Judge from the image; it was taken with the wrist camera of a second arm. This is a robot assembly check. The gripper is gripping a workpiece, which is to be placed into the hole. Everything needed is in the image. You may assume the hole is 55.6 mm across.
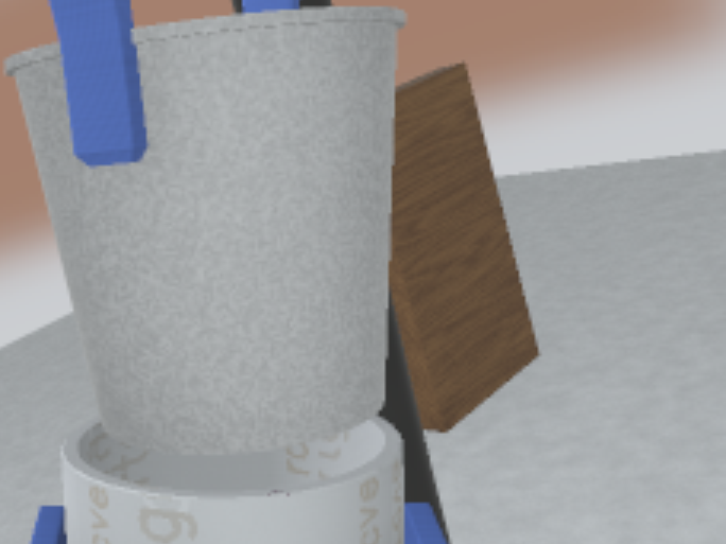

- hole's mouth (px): (229, 436)
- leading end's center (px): (241, 405)
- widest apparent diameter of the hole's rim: 307 px
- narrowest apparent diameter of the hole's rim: 95 px
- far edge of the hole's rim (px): (228, 396)
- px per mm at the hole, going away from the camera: 1.7
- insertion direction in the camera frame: [0.05, 0.99, 0.12]
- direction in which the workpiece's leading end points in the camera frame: [0.12, 0.99, 0.13]
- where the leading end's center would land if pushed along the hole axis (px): (242, 430)
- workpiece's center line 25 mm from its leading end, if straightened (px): (236, 272)
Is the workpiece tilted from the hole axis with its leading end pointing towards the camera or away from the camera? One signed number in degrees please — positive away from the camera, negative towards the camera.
1.0
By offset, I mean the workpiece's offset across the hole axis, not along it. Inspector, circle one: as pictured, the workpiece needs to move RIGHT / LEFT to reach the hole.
Left
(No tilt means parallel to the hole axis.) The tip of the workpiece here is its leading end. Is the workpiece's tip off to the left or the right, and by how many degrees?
The right, 3.8°
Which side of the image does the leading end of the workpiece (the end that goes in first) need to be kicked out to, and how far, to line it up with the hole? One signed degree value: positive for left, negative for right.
3.8°
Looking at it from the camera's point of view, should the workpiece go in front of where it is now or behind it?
front
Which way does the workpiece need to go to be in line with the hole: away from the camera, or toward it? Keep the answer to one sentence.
It needs to go toward the camera.
